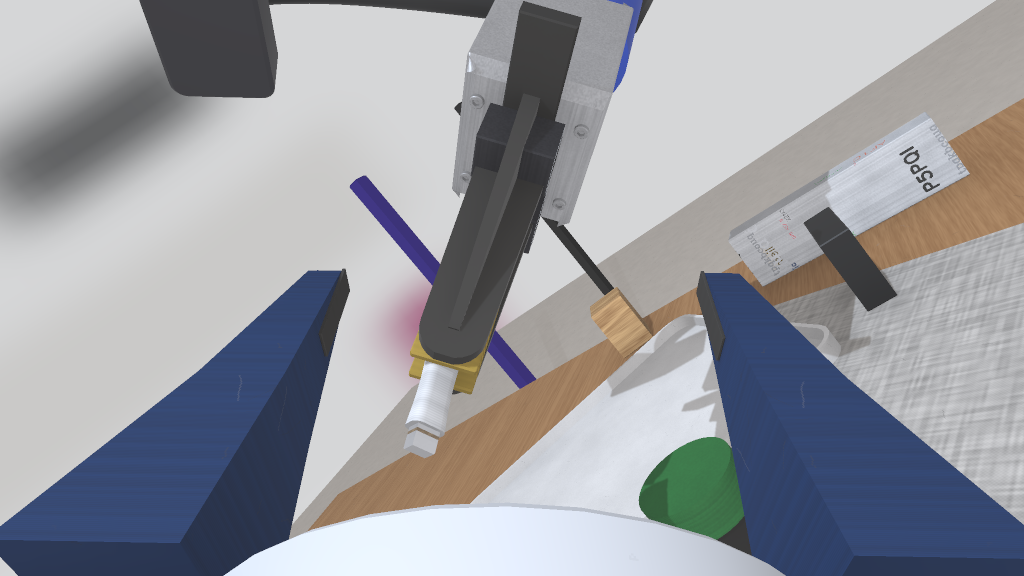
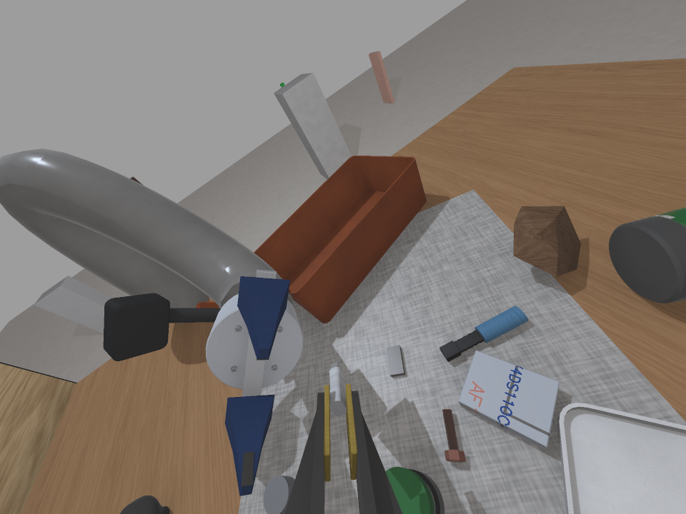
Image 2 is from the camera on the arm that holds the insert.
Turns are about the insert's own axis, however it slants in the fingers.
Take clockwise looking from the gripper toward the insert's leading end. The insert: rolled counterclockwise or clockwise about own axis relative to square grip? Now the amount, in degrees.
Counterclockwise, 29.0°
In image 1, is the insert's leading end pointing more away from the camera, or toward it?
Toward
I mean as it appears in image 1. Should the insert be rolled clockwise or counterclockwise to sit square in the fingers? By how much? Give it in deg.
Counterclockwise, 29.0°
